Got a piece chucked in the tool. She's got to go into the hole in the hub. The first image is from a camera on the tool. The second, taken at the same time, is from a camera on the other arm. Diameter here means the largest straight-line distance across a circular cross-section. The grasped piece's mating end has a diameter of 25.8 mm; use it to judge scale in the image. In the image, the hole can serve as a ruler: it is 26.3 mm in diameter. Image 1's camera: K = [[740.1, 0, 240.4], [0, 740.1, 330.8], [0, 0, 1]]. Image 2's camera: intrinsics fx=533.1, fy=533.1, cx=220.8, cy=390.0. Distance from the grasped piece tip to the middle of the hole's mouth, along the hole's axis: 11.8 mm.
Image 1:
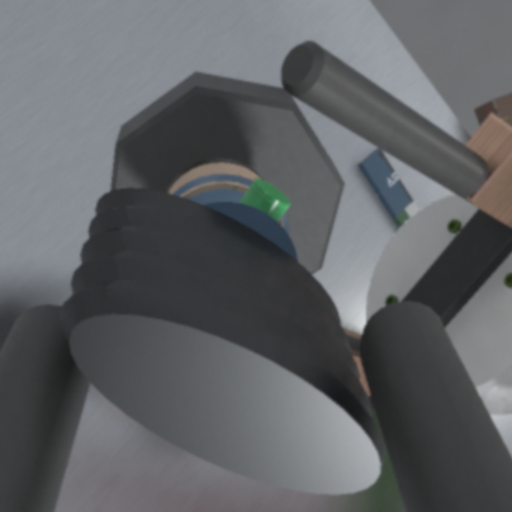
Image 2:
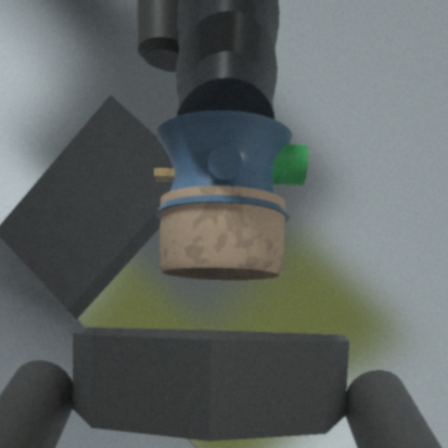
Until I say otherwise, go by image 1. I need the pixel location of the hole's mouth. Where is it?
(218, 213)
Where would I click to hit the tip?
(220, 218)
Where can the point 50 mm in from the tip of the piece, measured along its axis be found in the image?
(229, 333)
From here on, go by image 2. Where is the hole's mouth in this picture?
(206, 330)
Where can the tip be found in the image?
(221, 274)
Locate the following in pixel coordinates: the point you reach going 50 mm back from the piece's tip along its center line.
(227, 20)
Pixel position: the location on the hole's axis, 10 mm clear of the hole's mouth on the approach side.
(207, 282)
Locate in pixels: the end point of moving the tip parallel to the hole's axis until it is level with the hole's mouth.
(219, 330)
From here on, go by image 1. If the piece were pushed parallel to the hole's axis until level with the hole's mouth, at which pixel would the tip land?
(218, 200)
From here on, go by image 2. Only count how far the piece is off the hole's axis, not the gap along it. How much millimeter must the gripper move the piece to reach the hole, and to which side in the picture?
2.7 mm to the left
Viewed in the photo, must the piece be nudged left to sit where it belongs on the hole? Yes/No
Yes
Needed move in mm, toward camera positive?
1.6 mm
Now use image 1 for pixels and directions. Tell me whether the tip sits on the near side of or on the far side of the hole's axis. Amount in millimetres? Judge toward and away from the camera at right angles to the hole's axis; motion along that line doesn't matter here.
near side, 3.1 mm
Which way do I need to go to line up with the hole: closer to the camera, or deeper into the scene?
Deeper into the scene.
